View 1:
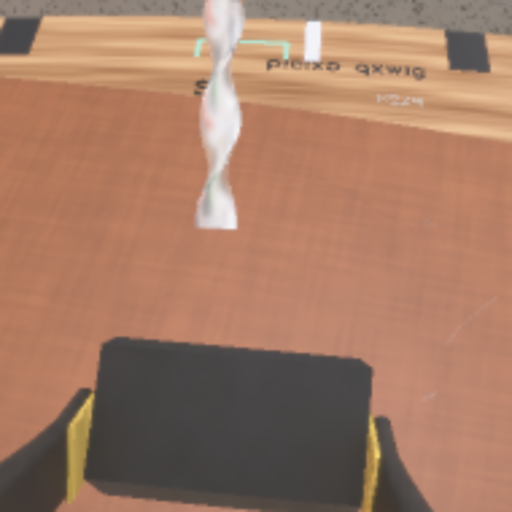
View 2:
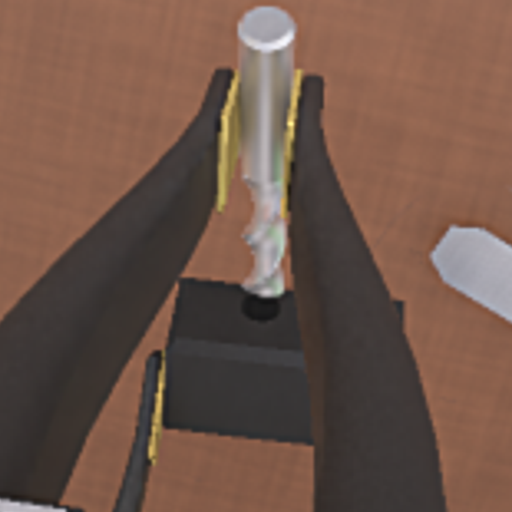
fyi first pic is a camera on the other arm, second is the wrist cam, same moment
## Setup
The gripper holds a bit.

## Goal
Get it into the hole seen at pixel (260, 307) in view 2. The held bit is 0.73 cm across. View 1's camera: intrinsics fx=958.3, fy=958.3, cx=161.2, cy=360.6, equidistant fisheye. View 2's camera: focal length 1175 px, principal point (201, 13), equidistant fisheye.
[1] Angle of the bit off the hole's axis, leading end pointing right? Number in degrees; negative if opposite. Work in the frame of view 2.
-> 2

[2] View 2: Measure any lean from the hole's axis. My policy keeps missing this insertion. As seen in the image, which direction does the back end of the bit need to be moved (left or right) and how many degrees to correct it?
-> Right, 2 degrees

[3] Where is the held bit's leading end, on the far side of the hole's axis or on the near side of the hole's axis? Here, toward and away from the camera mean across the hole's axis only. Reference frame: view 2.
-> Near side

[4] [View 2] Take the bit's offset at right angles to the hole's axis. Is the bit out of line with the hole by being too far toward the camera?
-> Yes

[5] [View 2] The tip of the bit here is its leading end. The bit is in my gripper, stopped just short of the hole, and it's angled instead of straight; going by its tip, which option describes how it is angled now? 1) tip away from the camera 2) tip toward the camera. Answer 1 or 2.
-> 1

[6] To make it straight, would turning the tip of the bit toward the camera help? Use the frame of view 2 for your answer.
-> Yes
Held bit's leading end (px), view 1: (215, 228)
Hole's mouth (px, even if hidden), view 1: (207, 360)
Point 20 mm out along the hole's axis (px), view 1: (218, 257)
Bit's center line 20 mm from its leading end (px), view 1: (220, 113)
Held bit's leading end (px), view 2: (263, 287)
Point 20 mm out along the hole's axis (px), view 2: (269, 230)
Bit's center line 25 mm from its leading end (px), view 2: (264, 217)
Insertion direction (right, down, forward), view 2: [-0.04, 0.86, 0.50]
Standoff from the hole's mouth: 20 mm
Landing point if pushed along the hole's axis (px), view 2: (254, 362)
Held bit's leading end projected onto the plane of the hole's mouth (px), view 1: (203, 337)

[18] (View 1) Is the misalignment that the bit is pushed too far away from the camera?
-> No
